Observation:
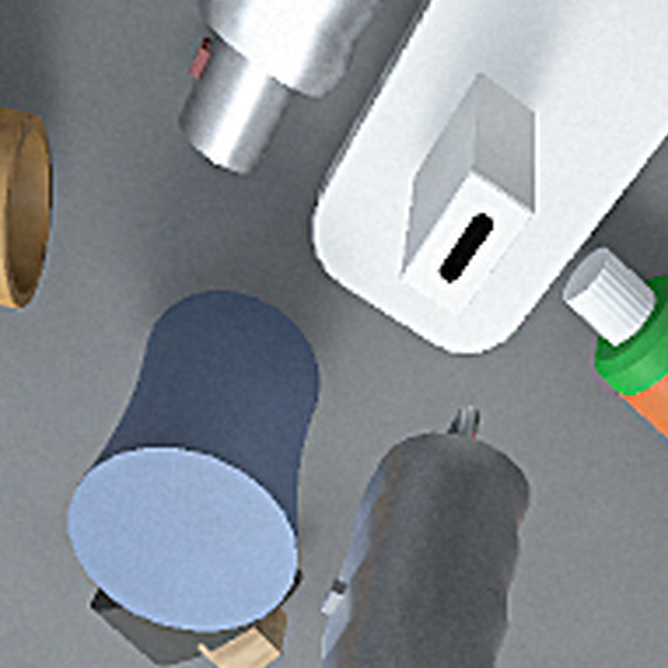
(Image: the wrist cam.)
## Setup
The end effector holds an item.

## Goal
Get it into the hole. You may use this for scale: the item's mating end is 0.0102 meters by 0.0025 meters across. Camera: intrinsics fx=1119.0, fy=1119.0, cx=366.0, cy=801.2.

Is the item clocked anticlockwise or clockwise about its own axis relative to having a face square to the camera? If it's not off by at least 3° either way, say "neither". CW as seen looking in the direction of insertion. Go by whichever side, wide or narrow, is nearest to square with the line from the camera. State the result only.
Clockwise
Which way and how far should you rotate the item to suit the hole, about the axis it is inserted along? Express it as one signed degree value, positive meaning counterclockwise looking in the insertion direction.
-11°
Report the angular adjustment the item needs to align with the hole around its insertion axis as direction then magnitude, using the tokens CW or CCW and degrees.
CW 11
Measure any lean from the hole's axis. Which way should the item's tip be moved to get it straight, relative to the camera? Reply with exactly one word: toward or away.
away
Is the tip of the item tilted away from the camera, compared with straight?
No
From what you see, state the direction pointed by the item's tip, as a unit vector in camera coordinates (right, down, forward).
[0.20, -0.88, 0.44]
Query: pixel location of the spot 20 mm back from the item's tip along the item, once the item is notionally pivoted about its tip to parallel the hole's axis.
[450, 538]
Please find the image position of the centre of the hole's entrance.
[465, 248]
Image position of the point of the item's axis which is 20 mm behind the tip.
[429, 560]
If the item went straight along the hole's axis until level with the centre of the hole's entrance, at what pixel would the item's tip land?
[467, 277]
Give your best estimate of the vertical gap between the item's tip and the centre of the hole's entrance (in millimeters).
38
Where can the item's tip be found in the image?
[457, 433]
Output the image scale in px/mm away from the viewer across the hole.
7.1
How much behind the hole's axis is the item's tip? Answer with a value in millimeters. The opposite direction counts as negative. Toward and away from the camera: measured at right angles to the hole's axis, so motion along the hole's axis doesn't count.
4
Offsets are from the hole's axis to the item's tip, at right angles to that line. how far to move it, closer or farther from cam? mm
closer, 4 mm
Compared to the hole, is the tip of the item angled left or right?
Right.
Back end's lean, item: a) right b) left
b
